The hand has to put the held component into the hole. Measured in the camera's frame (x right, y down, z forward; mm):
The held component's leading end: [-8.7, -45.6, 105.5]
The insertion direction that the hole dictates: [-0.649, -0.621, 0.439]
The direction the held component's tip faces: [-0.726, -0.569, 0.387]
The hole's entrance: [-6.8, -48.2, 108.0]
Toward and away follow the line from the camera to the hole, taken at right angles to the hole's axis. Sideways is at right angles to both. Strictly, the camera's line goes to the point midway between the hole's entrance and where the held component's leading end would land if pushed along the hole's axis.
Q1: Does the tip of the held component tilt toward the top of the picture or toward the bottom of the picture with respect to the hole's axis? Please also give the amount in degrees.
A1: 4° down
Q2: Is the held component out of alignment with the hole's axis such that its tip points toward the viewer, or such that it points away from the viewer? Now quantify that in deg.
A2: 5° toward
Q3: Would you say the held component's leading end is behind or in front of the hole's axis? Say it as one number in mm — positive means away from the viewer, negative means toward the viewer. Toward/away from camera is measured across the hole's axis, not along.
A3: -3.0
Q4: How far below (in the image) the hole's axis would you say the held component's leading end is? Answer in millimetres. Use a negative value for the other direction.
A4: +2.2
